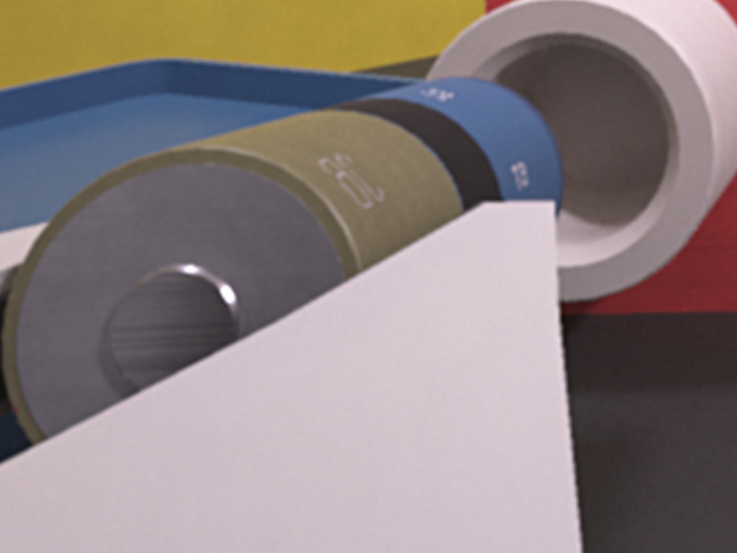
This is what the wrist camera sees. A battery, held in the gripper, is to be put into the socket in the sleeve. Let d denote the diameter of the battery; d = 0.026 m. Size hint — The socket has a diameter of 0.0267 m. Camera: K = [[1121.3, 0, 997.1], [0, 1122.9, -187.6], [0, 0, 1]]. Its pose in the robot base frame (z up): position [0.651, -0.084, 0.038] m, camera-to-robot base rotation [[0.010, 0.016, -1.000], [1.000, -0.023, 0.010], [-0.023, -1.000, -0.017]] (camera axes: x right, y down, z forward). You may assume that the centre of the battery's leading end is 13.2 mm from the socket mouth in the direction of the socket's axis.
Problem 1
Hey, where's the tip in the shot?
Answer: [452, 188]
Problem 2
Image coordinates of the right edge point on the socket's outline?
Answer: [664, 149]
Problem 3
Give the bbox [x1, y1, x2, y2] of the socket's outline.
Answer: [461, 48, 663, 250]
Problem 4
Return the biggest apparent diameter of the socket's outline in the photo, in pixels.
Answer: 204 px
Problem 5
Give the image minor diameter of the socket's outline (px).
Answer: 201 px
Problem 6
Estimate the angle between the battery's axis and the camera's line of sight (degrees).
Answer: 23°
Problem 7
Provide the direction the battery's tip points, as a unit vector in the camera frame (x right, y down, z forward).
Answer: [-0.08, 0.13, 0.99]
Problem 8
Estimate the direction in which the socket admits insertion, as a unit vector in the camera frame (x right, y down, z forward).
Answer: [0.01, -0.02, 1.00]
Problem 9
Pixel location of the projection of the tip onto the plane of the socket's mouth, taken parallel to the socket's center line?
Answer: [502, 152]
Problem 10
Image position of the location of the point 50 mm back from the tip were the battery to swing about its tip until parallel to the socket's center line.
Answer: [120, 424]
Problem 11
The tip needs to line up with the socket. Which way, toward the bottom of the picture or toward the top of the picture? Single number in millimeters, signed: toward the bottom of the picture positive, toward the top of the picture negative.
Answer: 0
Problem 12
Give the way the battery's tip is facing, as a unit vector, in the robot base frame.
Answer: [-0.99, -0.07, -0.14]
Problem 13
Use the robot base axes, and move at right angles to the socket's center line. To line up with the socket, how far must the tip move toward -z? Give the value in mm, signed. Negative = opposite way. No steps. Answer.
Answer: 0
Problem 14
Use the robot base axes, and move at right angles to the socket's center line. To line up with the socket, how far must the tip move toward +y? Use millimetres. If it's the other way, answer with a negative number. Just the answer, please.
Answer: 8
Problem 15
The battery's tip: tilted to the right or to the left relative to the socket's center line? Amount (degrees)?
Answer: Left, 5°
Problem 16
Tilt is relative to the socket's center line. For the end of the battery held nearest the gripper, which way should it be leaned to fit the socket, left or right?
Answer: left
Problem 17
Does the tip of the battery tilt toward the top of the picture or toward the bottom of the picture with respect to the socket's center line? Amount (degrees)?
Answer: Down, 8°
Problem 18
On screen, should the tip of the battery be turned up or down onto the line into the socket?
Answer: up
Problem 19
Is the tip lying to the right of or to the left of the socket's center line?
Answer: Left
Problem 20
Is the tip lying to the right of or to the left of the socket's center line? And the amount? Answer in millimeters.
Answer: Left, 8 mm
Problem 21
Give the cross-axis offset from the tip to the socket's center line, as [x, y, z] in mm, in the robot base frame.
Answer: [0.1, 7.9, 0.2]
